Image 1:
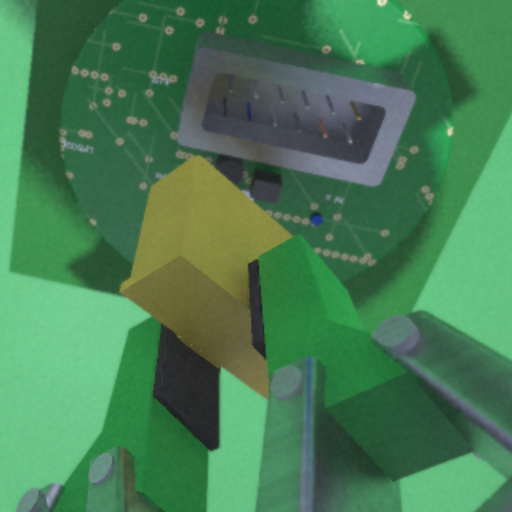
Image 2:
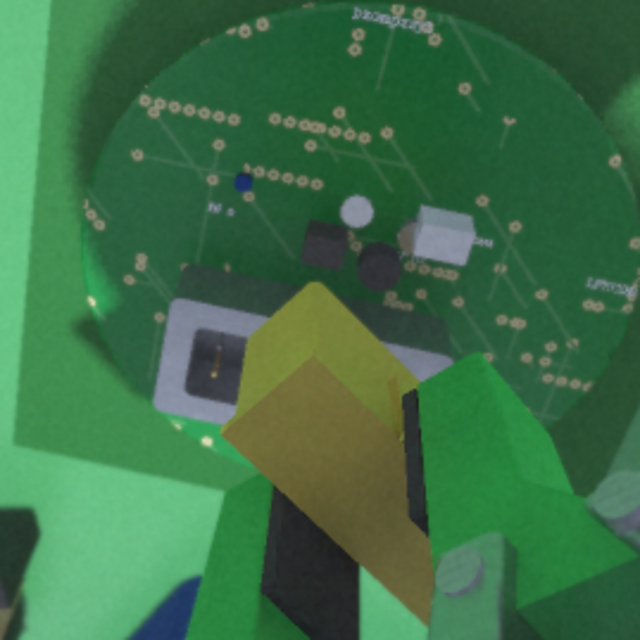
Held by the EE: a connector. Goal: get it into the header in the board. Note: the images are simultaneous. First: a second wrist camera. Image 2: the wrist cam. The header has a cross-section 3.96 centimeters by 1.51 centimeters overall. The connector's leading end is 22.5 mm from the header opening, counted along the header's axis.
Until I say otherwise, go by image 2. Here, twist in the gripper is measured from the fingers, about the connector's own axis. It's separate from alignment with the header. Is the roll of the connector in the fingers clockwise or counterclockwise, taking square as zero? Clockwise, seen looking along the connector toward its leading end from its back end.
Counterclockwise

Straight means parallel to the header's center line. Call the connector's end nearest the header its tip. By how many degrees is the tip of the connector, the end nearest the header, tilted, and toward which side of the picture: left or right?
2° to the left

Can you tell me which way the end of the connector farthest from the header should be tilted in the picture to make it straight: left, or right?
Left

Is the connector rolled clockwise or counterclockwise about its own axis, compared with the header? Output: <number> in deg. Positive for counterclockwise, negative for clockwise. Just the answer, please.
-34

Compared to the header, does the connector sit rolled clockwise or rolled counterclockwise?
Clockwise

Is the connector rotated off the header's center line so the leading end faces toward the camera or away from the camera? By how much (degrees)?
Away, 10°

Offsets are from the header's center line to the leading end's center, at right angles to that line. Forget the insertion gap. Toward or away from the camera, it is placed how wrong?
Too much toward the camera
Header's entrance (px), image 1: x=291, y=119
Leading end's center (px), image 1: x=237, y=225
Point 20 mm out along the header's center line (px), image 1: x=301, y=160
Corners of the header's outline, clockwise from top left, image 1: x=215, y=71, x=388, y=107, x=365, y=165, x=200, y=130
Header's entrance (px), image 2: x=298, y=384
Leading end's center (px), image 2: x=371, y=399
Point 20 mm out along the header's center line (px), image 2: x=290, y=461
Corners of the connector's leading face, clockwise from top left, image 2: x=243, y=340, x=315, y=276, x=496, y=456, x=423, y=513
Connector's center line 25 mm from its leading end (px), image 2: x=383, y=494
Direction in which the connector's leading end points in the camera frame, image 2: [0.07, -0.28, 0.96]
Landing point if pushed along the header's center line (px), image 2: x=370, y=316
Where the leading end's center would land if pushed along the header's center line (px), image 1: x=235, y=173
